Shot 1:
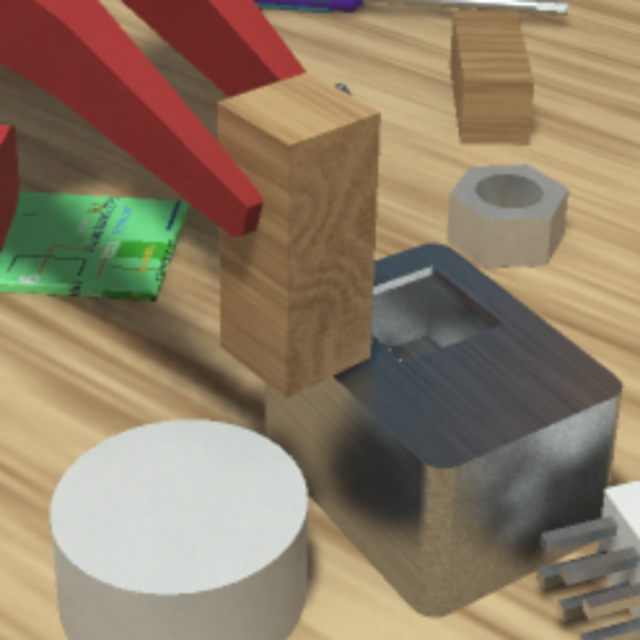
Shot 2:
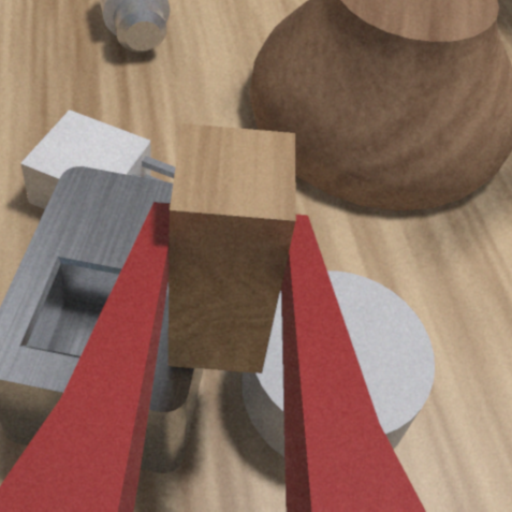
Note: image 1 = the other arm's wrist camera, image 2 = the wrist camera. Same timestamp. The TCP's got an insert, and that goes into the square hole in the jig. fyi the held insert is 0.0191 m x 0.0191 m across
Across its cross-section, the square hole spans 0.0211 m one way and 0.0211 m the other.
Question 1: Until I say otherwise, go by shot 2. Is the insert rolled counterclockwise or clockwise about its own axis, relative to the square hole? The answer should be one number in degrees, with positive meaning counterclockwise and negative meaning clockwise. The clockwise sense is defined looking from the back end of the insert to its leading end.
7

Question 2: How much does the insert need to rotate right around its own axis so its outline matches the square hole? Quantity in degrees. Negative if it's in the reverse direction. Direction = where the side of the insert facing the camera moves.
-7

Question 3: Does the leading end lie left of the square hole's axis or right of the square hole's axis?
right

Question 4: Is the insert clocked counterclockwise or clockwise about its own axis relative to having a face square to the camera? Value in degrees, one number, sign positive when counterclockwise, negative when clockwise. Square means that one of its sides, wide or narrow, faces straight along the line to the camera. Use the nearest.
2

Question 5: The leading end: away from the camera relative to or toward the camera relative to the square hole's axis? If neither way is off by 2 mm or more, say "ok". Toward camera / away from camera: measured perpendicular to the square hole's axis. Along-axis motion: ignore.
toward

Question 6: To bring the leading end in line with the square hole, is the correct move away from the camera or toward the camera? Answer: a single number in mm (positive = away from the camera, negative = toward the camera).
6.4
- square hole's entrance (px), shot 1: (418, 312)
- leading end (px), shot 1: (295, 352)
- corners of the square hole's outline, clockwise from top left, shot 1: (341, 302), (431, 270), (496, 322), (404, 358)
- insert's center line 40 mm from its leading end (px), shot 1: (298, 155)
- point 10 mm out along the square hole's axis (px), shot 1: (420, 267)
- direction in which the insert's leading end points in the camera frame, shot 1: [-0.04, 0.89, 0.46]
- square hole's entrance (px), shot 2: (91, 309)
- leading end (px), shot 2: (218, 328)
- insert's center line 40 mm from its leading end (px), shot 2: (231, 205)
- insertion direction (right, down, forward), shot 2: [-0.08, 0.66, 0.75]
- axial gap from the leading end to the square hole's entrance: 1.6 mm
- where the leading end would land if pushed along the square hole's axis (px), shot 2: (217, 332)
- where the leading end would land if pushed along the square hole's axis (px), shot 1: (295, 359)

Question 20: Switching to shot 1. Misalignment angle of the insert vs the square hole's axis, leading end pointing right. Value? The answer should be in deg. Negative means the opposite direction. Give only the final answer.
0
